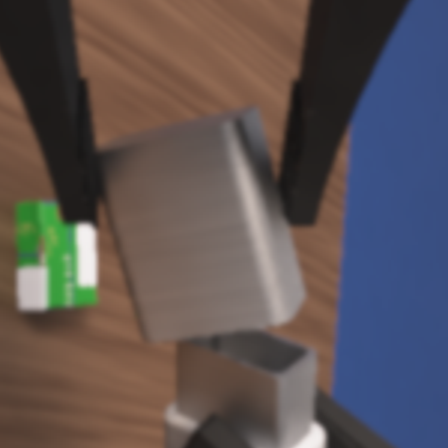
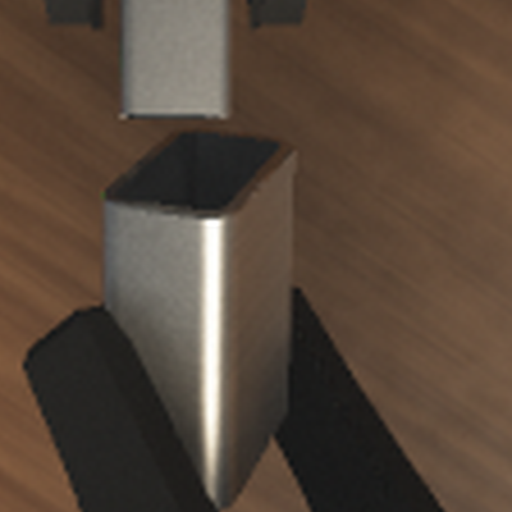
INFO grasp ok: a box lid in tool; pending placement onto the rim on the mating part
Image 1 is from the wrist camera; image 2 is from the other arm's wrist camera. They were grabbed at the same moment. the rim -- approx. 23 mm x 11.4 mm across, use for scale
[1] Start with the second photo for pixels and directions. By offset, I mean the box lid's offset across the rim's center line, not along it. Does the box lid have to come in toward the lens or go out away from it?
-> in
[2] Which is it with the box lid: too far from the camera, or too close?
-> Too far from the camera, 2 mm.
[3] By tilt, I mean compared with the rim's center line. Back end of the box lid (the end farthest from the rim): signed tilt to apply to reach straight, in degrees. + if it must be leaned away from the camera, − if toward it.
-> -19°
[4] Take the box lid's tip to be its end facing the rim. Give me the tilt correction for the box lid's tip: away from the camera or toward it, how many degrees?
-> Away from the camera, 19°
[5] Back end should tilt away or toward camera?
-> toward
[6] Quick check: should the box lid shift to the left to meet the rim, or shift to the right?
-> It should shift to the left.
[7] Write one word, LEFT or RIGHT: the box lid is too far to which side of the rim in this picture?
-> RIGHT
